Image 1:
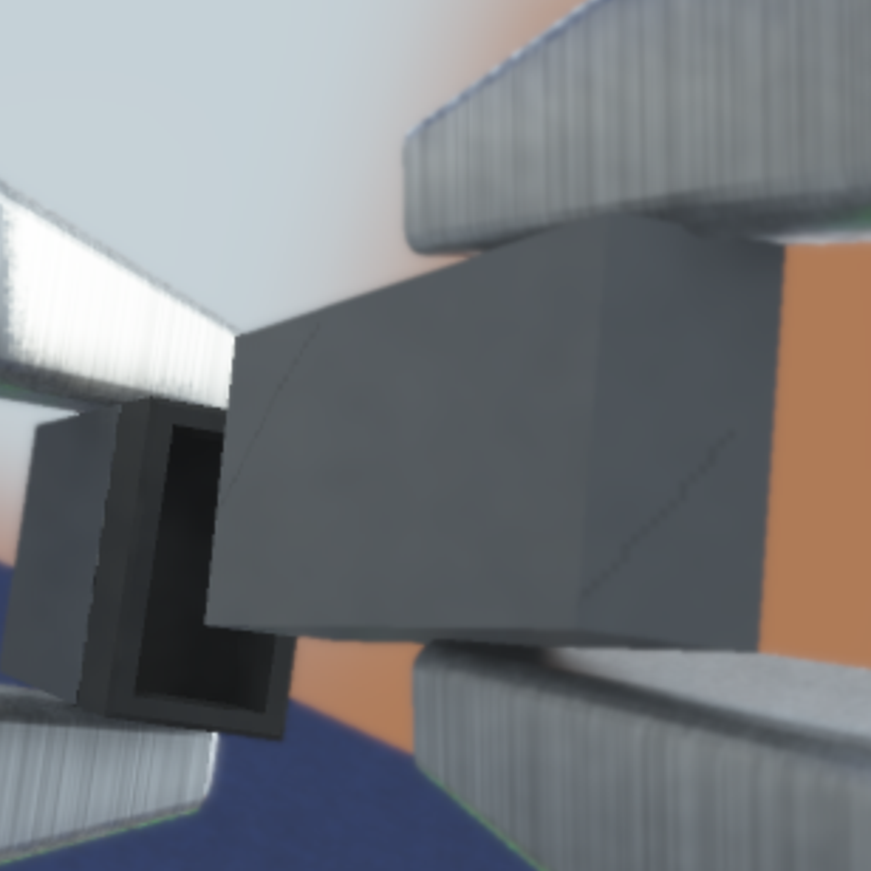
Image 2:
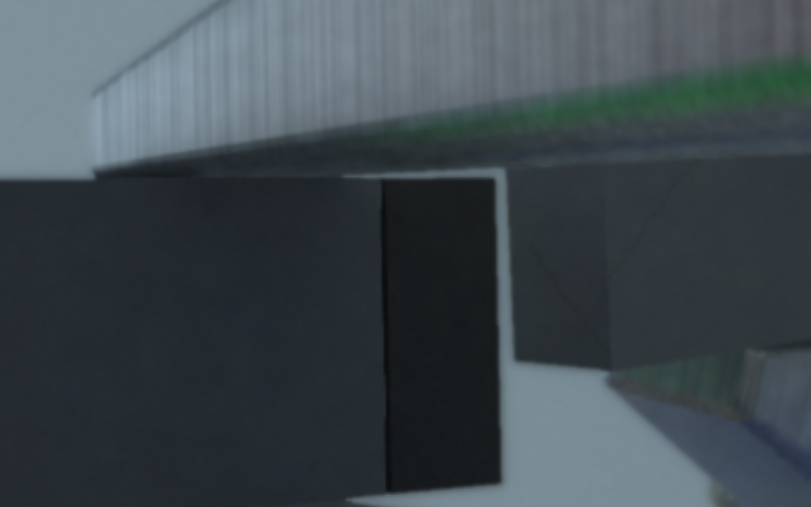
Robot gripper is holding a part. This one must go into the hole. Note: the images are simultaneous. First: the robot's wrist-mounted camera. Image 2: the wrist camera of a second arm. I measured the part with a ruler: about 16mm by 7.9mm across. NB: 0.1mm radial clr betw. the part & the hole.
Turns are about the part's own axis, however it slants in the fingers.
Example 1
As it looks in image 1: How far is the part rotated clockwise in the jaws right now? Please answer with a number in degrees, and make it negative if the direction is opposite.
+10

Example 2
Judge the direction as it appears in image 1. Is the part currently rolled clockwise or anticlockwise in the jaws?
Clockwise

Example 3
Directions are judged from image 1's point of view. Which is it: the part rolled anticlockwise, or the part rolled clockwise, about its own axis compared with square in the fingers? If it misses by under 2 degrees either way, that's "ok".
Clockwise
